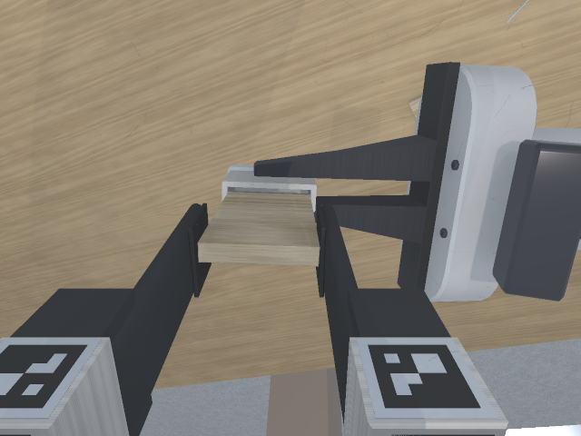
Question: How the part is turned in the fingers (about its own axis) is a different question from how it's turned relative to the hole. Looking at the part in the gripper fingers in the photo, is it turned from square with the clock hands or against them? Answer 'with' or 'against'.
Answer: with
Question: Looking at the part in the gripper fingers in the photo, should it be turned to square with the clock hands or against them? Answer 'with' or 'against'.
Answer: against
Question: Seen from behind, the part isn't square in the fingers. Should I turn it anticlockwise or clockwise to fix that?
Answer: anticlockwise
